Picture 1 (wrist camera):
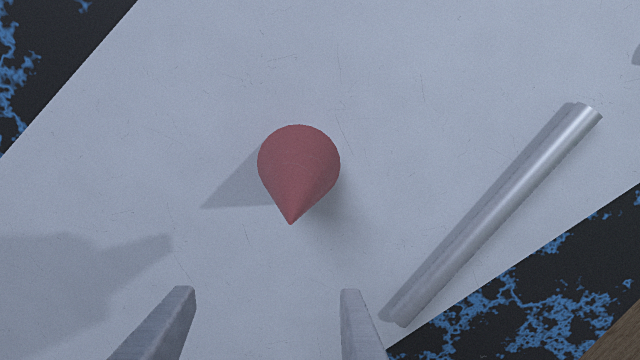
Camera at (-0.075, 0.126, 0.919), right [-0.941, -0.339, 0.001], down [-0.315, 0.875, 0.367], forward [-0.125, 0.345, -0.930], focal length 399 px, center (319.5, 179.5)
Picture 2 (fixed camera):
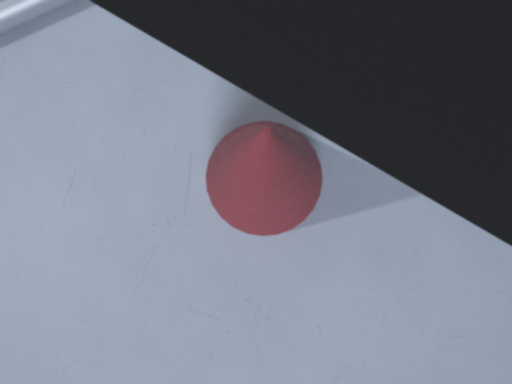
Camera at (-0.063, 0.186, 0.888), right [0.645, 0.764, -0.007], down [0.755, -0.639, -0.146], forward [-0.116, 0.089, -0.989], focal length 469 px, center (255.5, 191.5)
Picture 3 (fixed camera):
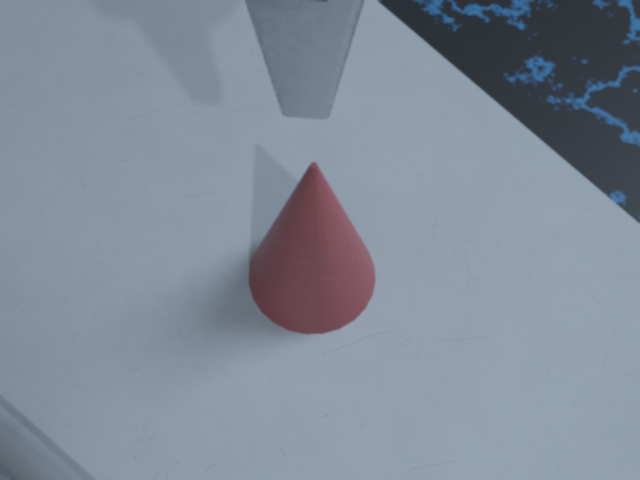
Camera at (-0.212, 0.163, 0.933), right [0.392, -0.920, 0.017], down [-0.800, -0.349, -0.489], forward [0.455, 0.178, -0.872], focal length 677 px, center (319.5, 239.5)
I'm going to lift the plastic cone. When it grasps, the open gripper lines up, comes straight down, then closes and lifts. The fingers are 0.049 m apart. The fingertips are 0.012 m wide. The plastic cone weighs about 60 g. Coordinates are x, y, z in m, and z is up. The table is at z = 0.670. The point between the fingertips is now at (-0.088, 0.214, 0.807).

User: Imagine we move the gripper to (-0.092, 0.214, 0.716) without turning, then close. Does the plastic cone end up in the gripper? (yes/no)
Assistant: yes

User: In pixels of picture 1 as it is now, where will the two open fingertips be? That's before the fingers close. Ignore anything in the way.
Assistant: (251, 193) and (339, 195)

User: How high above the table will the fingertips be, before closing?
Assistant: 0.046 m
